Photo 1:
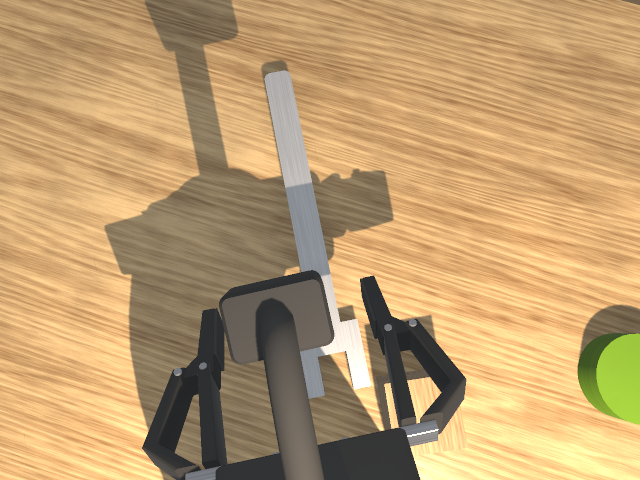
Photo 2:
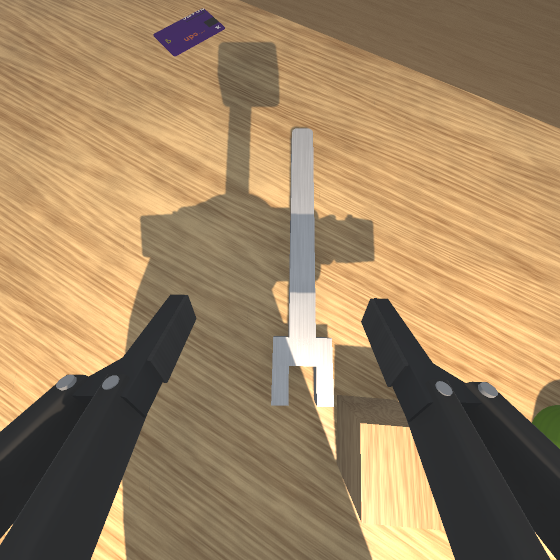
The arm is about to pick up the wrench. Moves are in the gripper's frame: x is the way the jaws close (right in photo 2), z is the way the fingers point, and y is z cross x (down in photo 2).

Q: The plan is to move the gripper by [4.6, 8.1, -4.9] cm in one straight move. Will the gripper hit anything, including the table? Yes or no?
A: Yes

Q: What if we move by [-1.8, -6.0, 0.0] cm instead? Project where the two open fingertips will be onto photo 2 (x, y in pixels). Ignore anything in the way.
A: [105, 193] and [362, 198]

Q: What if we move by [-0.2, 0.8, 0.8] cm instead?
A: [198, 307] and [353, 310]
